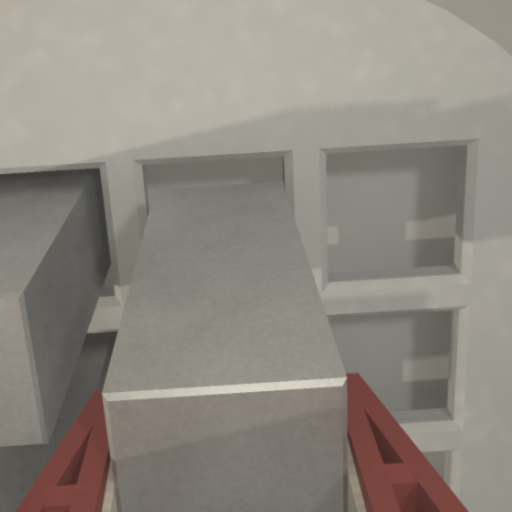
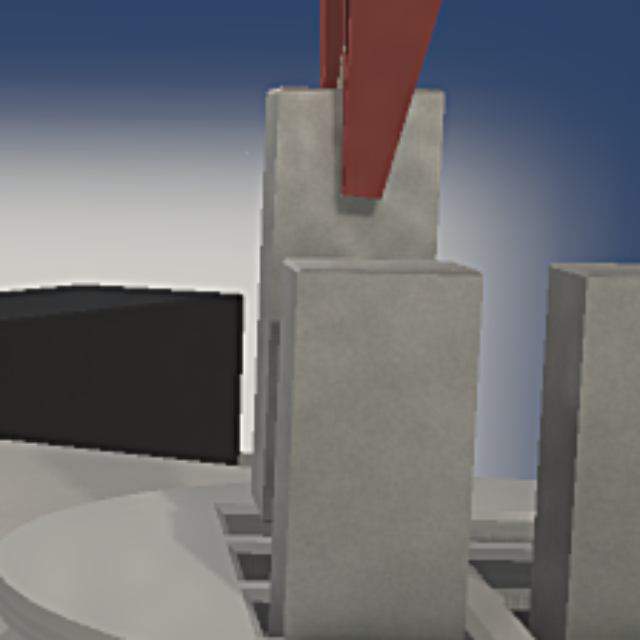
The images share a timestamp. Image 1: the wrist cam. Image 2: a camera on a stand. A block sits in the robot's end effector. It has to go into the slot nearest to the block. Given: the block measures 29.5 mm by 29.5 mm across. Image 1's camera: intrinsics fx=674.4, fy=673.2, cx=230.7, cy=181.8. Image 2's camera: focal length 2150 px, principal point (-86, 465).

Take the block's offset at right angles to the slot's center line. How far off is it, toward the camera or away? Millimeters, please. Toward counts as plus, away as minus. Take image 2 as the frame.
-1.1 mm
